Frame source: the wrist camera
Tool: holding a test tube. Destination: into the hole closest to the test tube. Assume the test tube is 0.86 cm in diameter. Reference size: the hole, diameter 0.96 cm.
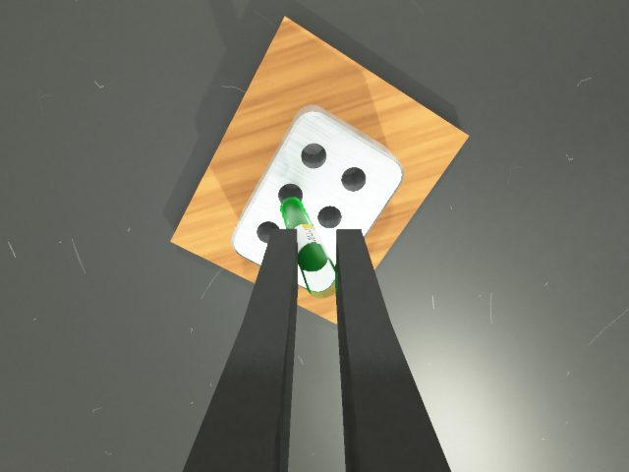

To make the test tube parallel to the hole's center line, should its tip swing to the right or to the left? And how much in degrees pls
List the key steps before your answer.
Tip at [291, 207]
50 mm back along its center line: [316, 267]
If it were straight, that would be at [286, 268]
The difference has a component of 30.3 px to the right
At about 3.87 px/mm, that's 30.3 / 3.87 = 7.8 mm
Its rear end leans asin(7.8 / 50) = 9° that way, so its tip points to the left
Answer: 9° right
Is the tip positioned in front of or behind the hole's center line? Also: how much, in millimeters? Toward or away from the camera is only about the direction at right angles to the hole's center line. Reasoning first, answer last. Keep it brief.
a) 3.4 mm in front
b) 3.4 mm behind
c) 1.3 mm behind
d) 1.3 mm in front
Tip at [291, 207], hole at [290, 195]
Gap along the axis ≈ 10.5 mm
Pushed straight in, it lands at [292, 198]
Its miss has a component of 3.2 px away from the viewer
Scale that way ≈ 2.5 px/mm
Offset = 3.2 / 2.5 = 1.3 mm
Answer: c
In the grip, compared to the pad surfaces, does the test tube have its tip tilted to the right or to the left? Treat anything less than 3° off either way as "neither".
Left
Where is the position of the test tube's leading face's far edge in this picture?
[290, 217]
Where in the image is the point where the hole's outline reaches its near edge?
[291, 183]
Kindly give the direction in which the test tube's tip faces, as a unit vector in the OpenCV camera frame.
[-0.18, -0.37, 0.91]
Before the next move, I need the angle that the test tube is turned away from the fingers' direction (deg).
13
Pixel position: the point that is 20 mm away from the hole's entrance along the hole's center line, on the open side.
[288, 212]
